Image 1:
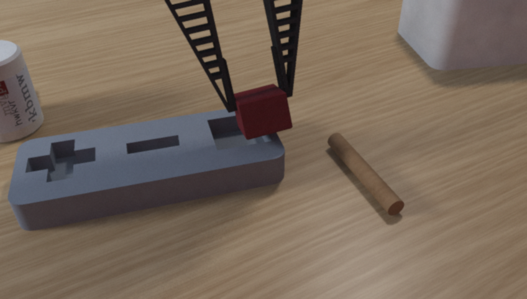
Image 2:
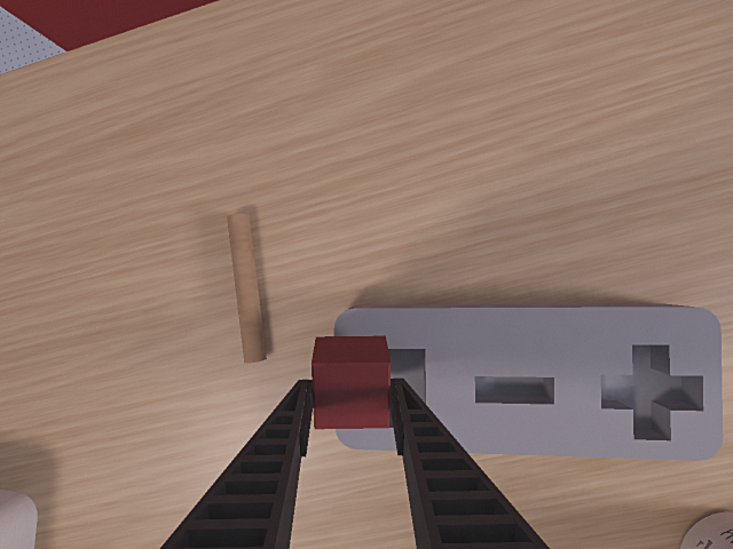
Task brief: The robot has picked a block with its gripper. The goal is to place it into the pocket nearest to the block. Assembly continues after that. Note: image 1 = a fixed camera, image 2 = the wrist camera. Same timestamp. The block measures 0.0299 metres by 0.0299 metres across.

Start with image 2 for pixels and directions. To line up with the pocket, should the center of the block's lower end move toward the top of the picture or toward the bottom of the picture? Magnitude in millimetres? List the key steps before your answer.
Leading end at [351, 365], pocket at [386, 388]
Gap along the axis ≈ 6.2 mm
Pushed straight in, it lands at [352, 362]
Its miss has a component of 24.5 px toward the top of the picture
Scale that way ≈ 2.2 px/mm
Offset = 24.5 / 2.2 = 11.1 mm
Final answer: Down, 11.1 mm
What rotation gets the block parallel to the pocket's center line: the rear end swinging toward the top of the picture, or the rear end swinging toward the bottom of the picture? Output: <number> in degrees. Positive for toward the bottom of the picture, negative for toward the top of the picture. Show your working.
Leading end at [351, 365]
20 mm back along its center line: [351, 392]
If it were straight, that would be at [345, 377]
The difference has a component of 16.1 px toward the bottom of the picture
At about 2.54 px/mm, that's 16.1 / 2.54 = 6.3 mm
Its rear end leans asin(6.3 / 20) = 18° that way, so its leading end points toward the top of the picture
Final answer: -18
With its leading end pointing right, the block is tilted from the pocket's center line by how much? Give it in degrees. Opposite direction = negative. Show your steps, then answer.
Leading end at [351, 365]
20 mm back along its center line: [351, 392]
If it were straight, that would be at [345, 377]
The difference has a component of 5.8 px right
At about 2.53 px/mm, that's 5.8 / 2.53 = 2.3 mm
Its rear end leans asin(2.3 / 20) = 7° that way, so its leading end points left
Final answer: -7
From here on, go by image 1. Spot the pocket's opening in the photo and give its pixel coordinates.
[238, 130]
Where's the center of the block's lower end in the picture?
[264, 128]
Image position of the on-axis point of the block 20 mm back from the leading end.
[258, 98]
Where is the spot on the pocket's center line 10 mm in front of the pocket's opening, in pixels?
[237, 117]
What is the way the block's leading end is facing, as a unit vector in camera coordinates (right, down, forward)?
[0.20, 0.92, 0.35]
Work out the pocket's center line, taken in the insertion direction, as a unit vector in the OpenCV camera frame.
[0.01, 0.80, 0.60]
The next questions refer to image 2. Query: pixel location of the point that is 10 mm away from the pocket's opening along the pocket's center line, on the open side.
[385, 394]
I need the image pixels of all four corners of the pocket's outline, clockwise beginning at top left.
[346, 348], [425, 348], [426, 428], [347, 426]
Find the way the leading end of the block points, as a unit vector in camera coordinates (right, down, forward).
[-0.01, -0.31, 0.95]
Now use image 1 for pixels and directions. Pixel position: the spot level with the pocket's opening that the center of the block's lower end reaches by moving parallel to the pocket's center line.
[264, 136]
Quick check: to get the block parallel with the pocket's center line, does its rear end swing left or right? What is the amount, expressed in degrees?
Right, 10 deg
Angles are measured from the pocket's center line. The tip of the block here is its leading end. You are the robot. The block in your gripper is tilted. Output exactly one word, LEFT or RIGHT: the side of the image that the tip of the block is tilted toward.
RIGHT
